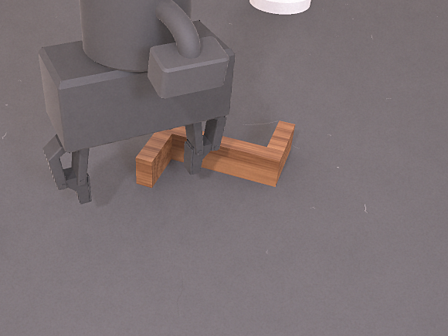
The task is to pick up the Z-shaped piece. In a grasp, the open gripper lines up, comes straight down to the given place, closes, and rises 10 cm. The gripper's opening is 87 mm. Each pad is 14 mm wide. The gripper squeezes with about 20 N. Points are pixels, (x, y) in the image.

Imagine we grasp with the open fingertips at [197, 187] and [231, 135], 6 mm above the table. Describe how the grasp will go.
It's held firmly, and lifts cleanly.
